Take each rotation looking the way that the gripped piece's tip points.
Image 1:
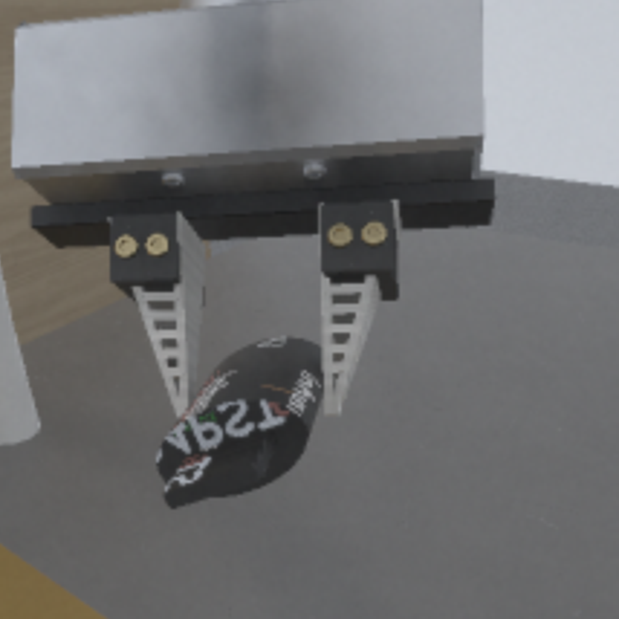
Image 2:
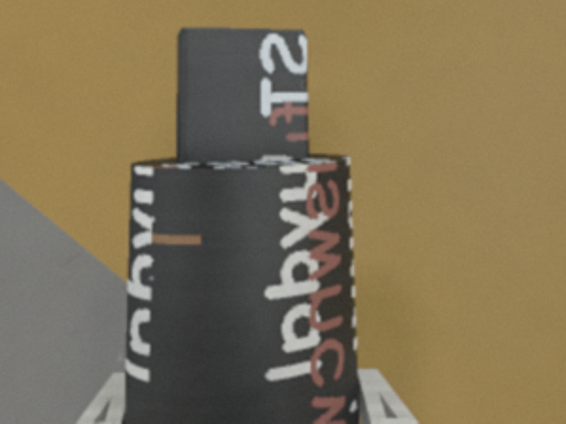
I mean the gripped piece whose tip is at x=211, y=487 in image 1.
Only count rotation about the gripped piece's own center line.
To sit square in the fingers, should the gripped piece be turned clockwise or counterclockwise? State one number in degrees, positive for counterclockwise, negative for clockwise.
18
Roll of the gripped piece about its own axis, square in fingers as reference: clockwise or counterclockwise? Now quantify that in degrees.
Clockwise, 18 deg
